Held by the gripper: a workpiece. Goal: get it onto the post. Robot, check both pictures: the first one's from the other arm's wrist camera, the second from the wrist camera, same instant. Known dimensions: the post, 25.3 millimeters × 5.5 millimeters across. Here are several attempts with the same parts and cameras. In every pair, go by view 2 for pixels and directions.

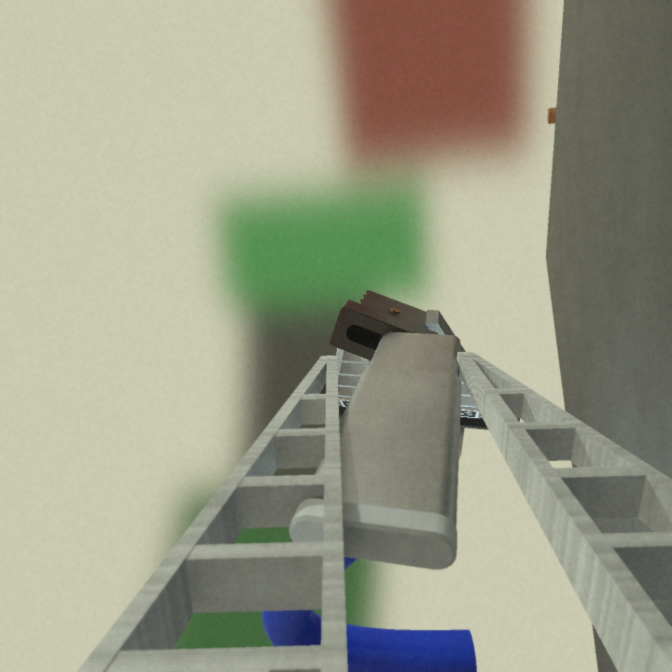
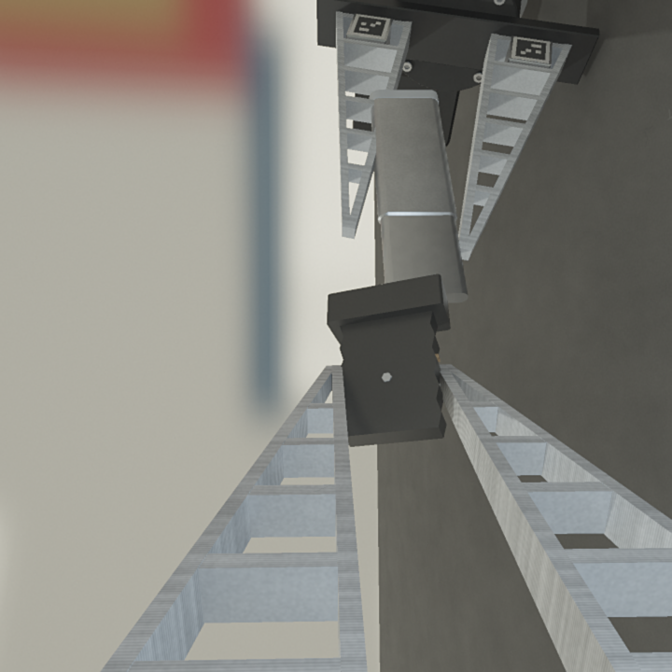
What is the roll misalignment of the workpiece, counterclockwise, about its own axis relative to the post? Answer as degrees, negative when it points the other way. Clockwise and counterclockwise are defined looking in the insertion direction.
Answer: 19
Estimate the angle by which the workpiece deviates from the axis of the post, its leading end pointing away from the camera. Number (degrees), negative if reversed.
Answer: 2
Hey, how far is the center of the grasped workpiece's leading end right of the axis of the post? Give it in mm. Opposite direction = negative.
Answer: -11.8
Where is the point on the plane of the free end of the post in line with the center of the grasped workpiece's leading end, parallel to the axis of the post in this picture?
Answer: [387, 294]

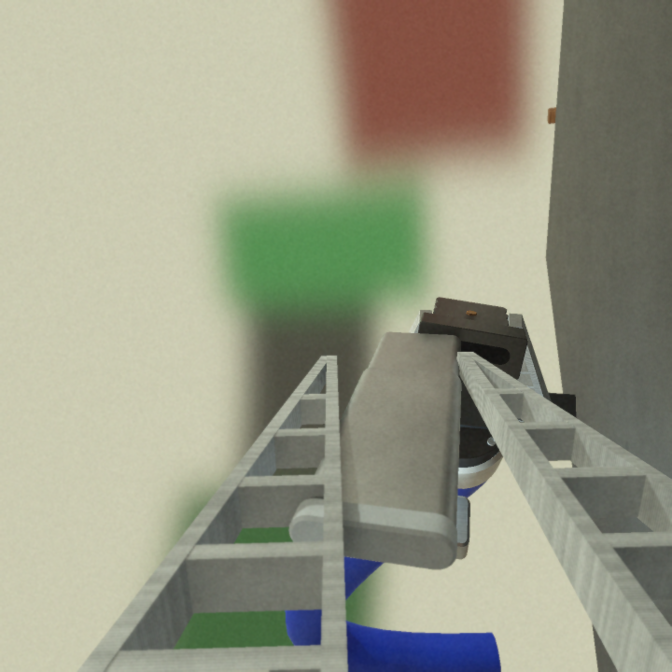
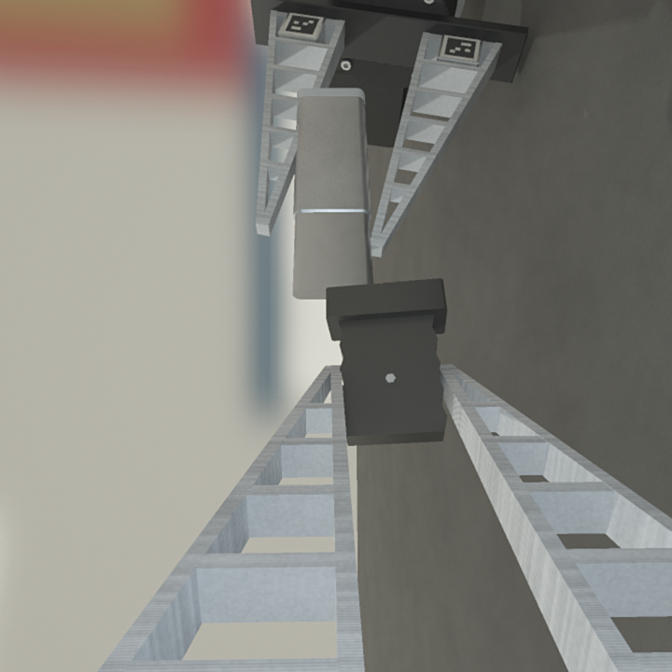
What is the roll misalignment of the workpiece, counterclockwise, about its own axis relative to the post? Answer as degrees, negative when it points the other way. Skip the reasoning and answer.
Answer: 7
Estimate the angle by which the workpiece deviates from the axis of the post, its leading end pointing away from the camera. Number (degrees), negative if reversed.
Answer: 0
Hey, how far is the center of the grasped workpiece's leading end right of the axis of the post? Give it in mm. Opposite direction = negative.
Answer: 15.6
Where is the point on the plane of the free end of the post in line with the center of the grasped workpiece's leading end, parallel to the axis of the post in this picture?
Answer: [384, 288]

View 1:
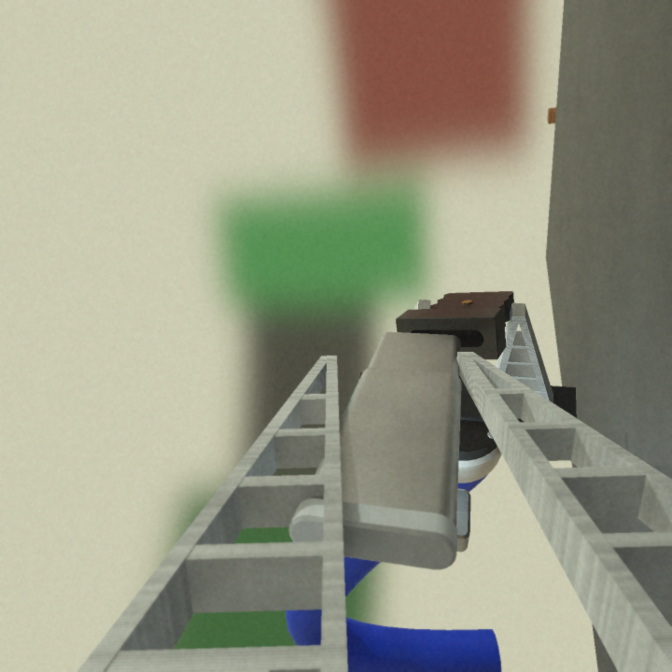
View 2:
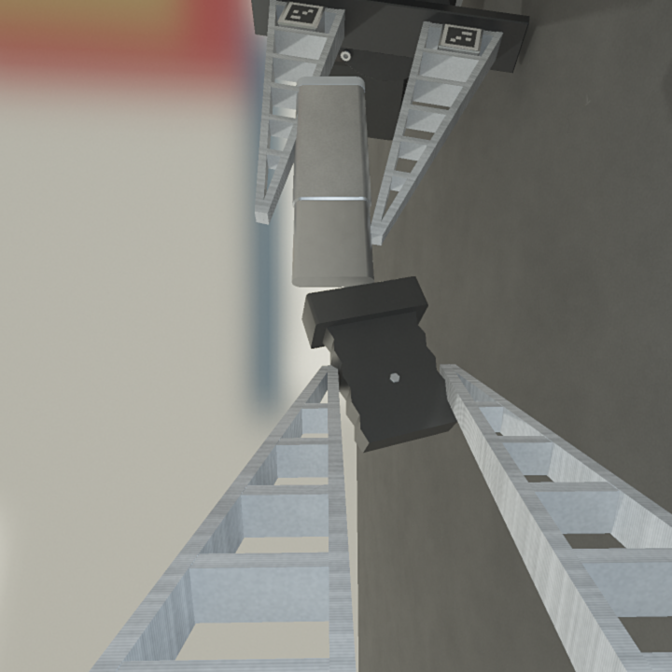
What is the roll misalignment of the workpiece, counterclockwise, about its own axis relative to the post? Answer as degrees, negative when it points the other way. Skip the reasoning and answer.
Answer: -8
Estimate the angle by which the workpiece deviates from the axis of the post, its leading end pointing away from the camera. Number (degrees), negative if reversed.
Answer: -2
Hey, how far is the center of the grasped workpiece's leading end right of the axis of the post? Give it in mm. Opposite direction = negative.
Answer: 7.5
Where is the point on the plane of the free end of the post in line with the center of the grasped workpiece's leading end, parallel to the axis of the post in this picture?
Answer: [357, 280]

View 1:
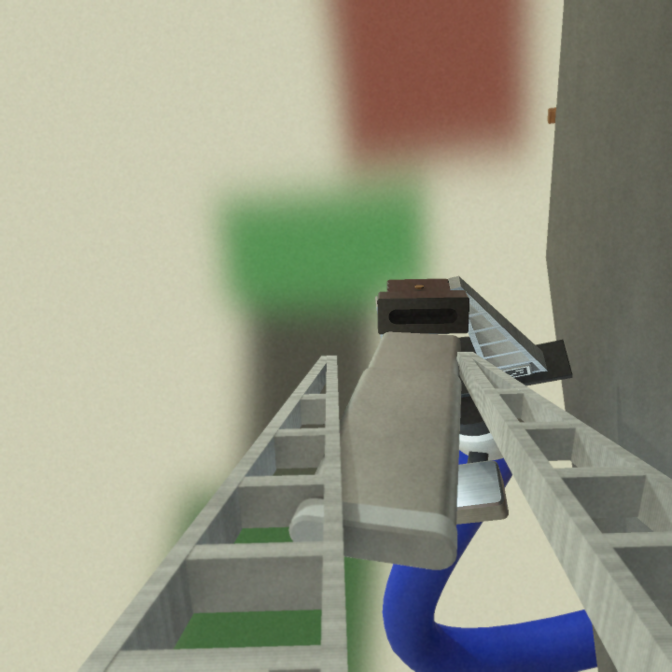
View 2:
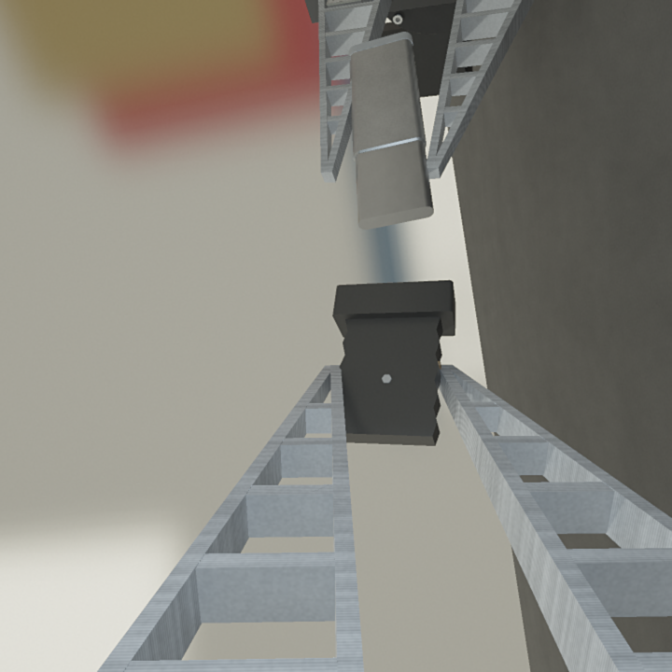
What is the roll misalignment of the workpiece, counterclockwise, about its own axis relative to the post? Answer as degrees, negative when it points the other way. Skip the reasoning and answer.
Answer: -1
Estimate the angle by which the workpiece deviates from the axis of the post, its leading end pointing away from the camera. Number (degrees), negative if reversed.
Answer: -1
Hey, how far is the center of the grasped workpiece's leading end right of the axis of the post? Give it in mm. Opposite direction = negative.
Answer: -1.8
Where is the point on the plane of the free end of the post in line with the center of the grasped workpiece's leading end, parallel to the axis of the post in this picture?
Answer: [389, 217]
